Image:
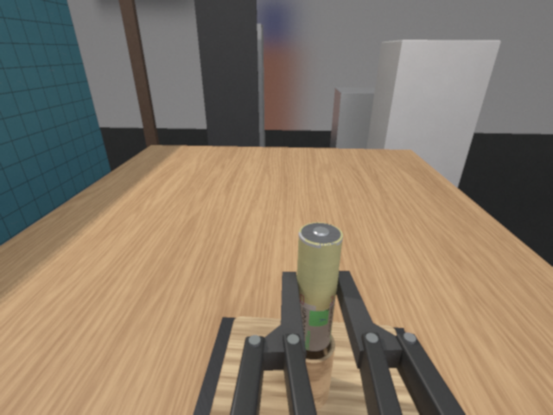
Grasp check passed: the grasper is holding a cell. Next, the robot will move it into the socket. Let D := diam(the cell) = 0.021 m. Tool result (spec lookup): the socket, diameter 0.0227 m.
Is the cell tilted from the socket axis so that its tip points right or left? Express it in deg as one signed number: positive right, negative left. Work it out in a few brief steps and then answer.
Tip at (312, 336)
50 mm back along its center line: (317, 266)
If it were straight, that would be at (317, 266)
The difference has a component of 0.0 px right
At about 2.0 px/mm, that's 0.0 / 2.0 = 0.0 mm
Its rear end leans asin(0.0 / 50) = 0° that way
Answer: 0
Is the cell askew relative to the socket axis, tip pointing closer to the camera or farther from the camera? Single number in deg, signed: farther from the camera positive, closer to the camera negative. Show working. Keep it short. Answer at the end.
Tip at (312, 336)
50 mm back along its center line: (317, 266)
If it were straight, that would be at (317, 266)
The difference has a component of 0.1 px farther from the camera
At about 1.2 px/mm, that's 0.1 / 1.2 = 0.1 mm
Its rear end leans asin(0.1 / 50) = 0° that way
Answer: 0
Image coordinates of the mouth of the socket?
(311, 341)
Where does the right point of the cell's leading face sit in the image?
(330, 338)
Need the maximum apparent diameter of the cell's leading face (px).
37
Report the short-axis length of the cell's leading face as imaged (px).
29
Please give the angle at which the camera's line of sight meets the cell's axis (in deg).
41
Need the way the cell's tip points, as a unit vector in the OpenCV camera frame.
[-0.01, 0.89, 0.46]
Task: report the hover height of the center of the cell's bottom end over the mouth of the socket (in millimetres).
5.0
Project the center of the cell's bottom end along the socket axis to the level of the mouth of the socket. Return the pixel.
(311, 342)
